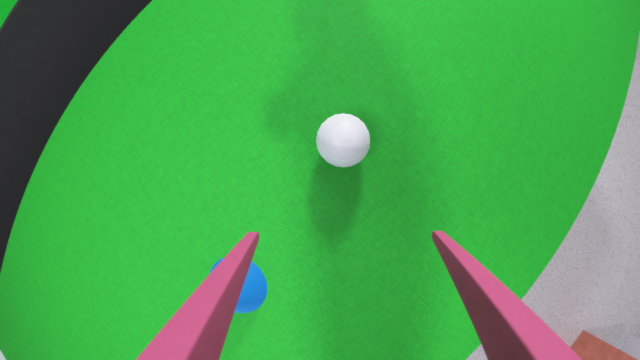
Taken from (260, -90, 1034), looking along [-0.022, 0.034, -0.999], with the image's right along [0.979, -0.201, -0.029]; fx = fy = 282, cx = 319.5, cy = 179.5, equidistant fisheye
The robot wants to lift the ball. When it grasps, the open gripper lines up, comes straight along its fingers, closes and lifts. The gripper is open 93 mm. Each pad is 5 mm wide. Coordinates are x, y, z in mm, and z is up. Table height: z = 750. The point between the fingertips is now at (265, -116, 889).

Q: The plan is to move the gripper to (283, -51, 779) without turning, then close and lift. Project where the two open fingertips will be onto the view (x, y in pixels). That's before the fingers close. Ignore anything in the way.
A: (292, 141) and (393, 141)

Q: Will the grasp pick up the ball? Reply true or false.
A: true
